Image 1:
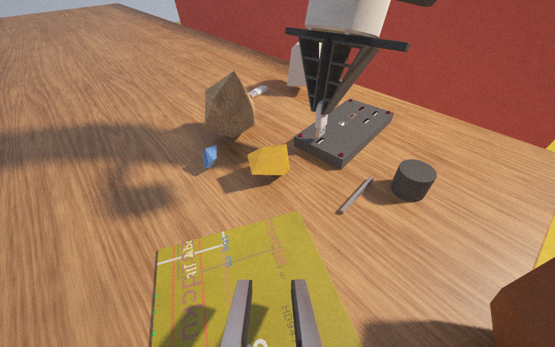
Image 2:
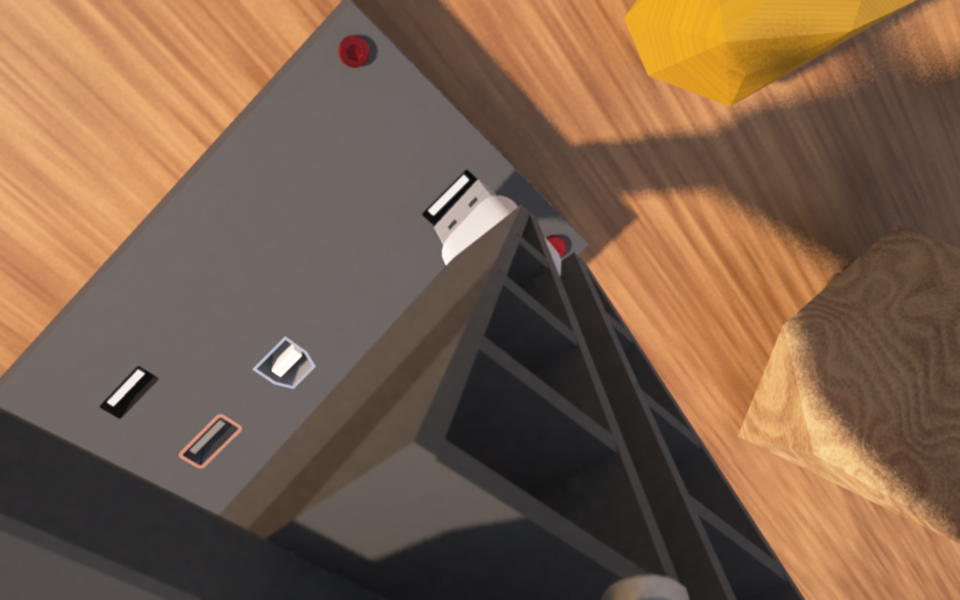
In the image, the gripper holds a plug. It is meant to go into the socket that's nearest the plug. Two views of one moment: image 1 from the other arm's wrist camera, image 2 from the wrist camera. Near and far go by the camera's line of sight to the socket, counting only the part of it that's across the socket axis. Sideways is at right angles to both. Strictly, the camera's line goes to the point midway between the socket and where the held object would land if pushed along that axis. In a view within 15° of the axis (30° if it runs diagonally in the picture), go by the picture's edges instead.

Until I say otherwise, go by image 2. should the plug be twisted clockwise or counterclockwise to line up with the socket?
clockwise
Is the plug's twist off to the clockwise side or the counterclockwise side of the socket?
counterclockwise
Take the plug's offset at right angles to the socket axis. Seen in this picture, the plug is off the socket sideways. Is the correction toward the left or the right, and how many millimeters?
Toward the left, 1 mm
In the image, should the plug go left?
Yes
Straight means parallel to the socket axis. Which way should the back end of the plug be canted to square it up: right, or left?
It should be canted left.
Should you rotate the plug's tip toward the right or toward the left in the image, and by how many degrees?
Toward the right, 2°
